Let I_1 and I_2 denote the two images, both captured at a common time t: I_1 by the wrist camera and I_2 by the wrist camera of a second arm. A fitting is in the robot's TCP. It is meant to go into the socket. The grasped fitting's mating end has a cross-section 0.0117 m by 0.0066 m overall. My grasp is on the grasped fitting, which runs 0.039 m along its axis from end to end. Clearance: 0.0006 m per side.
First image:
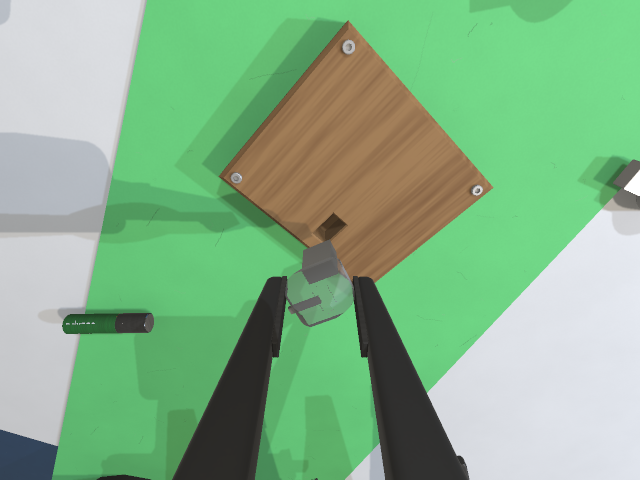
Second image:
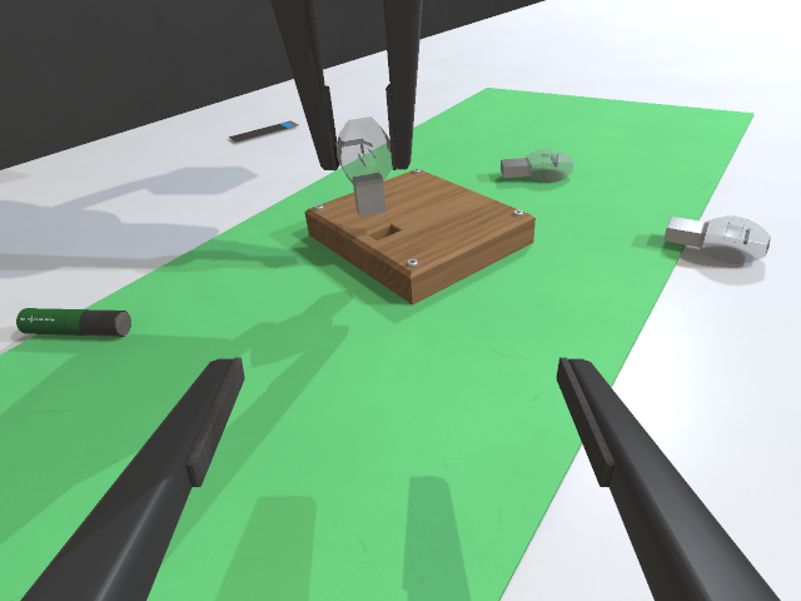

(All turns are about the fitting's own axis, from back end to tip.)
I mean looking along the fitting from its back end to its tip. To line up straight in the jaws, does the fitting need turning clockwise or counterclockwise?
Clockwise
